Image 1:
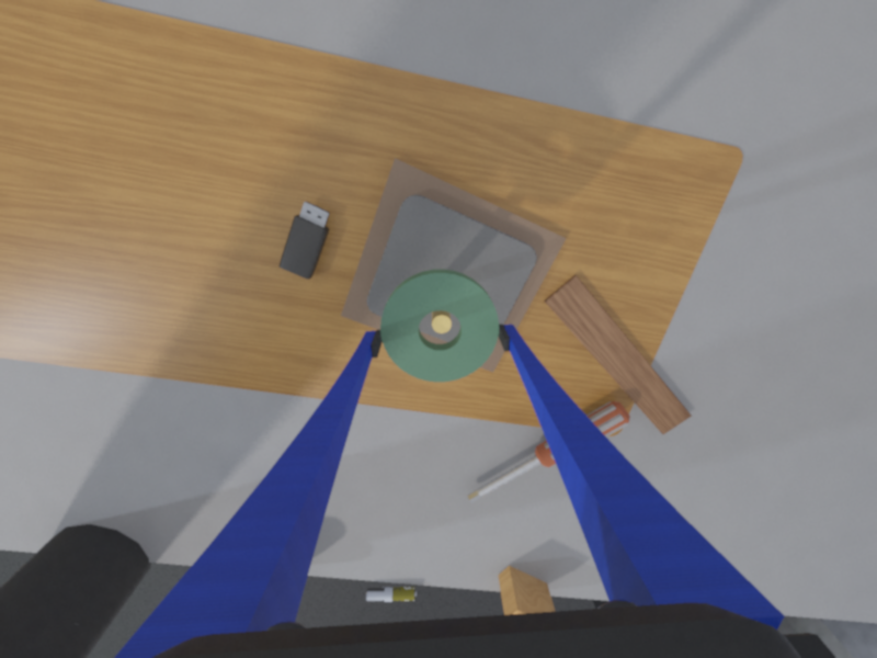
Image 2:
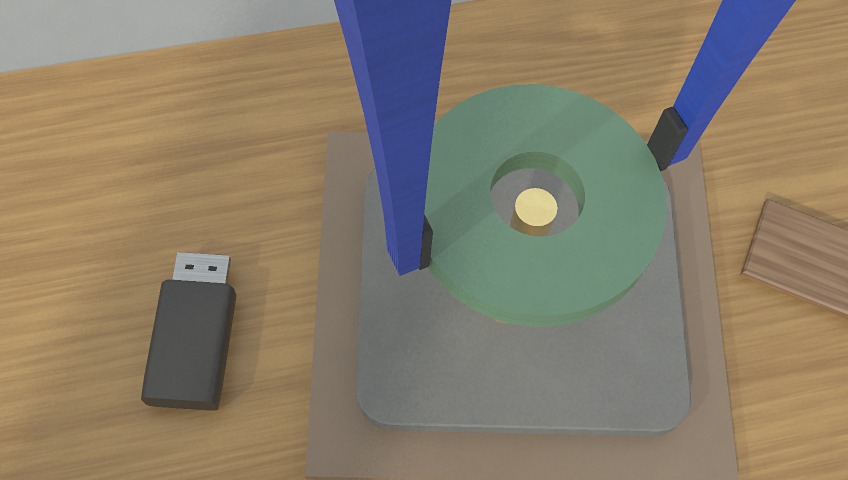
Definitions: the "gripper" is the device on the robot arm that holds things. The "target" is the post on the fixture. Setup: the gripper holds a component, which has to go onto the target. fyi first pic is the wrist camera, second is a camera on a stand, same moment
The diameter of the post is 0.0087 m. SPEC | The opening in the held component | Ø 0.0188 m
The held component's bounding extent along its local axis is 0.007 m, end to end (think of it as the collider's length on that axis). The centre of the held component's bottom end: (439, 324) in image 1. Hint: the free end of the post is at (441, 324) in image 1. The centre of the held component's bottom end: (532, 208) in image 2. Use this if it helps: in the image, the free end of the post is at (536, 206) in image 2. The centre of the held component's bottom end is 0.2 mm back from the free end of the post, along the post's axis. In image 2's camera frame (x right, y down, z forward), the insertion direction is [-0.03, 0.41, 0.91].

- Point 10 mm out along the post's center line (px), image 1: (442, 333)
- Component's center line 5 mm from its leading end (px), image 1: (440, 329)
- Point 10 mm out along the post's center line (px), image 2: (543, 184)
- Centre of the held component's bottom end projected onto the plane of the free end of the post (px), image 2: (532, 209)
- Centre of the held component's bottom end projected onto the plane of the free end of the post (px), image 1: (439, 324)

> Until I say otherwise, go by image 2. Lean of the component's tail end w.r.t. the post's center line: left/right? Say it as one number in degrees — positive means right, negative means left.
0

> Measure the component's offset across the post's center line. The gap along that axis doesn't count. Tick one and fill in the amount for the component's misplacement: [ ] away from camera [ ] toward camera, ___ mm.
Toward camera, 0.7 mm

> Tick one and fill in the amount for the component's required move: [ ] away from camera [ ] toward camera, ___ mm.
Away from camera, 0.7 mm
